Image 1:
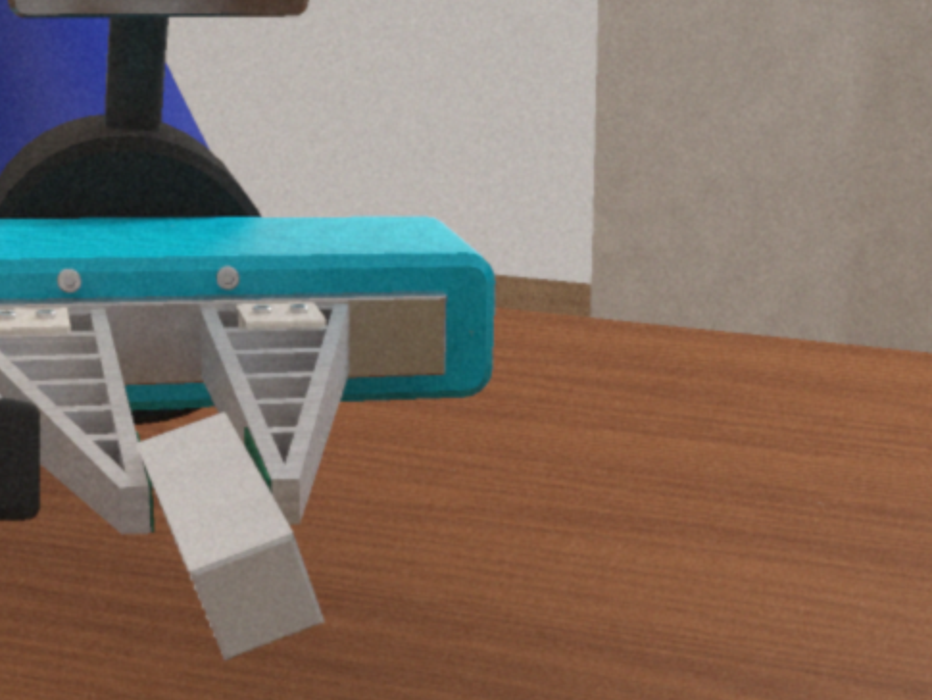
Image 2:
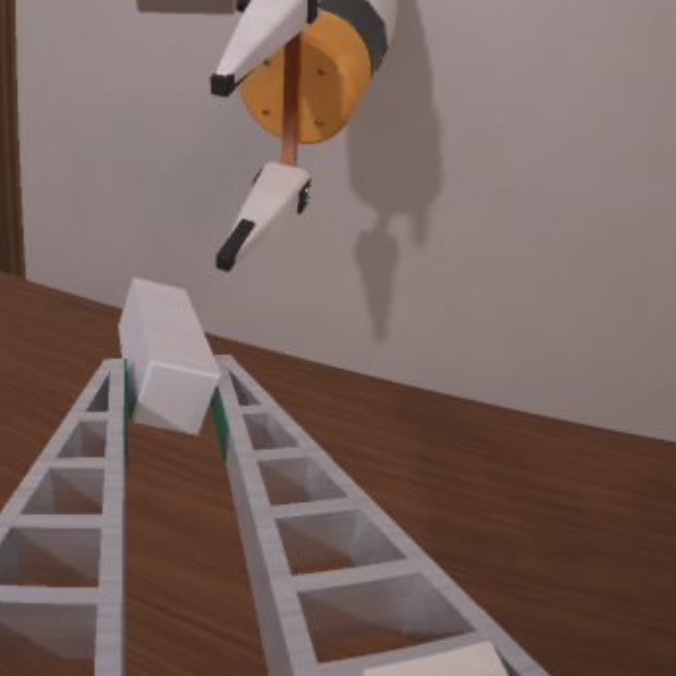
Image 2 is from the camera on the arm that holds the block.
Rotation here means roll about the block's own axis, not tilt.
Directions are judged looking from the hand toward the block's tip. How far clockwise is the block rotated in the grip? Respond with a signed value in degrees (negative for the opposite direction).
17.5
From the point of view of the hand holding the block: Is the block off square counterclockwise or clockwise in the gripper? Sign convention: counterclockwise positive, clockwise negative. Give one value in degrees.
-17.5
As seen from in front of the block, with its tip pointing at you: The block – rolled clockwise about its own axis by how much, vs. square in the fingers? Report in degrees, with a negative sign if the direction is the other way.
-17.5
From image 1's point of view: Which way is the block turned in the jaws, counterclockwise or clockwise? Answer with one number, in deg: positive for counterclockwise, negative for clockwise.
17.5
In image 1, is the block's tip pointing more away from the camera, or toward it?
toward
